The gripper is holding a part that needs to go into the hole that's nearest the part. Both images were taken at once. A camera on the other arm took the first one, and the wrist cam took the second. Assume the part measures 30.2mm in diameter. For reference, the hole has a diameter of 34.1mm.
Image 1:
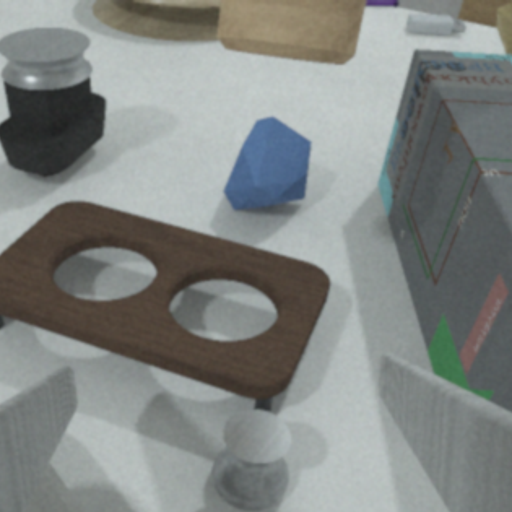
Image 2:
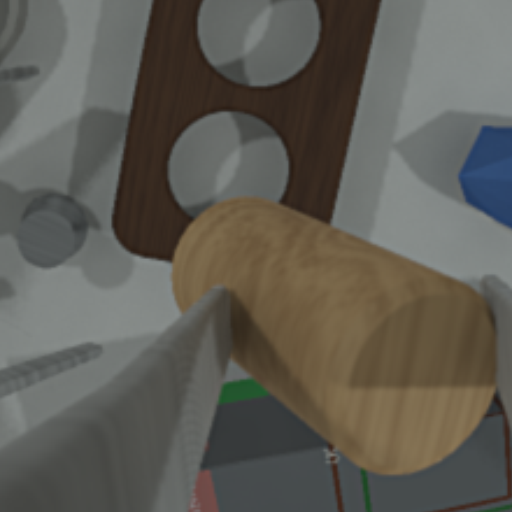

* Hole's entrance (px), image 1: [224, 300]
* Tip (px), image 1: [284, 57]
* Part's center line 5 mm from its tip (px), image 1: [288, 31]
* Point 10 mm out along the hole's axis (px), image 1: [226, 273]
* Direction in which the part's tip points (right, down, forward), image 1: [-0.12, 0.88, 0.45]
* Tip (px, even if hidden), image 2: [238, 267]
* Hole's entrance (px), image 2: [229, 173]
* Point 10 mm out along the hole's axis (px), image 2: [230, 178]
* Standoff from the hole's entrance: 71 mm
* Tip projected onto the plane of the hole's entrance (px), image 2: [225, 203]
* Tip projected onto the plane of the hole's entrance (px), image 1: [251, 307]

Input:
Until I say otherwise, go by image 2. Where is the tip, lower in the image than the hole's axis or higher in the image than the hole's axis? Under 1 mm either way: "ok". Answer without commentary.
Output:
Lower

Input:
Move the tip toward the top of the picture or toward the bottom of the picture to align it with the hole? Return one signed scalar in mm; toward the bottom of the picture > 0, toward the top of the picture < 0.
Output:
-9

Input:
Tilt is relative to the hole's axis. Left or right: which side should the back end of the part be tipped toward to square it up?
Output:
Left

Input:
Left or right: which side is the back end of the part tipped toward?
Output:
Right

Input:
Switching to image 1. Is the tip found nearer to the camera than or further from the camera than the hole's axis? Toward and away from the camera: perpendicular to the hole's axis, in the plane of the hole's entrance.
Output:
Nearer

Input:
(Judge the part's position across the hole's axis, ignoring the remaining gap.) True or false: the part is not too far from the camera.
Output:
True

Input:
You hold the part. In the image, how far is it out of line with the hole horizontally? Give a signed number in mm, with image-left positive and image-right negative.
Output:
-9 mm

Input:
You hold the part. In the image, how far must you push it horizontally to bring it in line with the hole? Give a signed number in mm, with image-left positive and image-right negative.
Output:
+9 mm
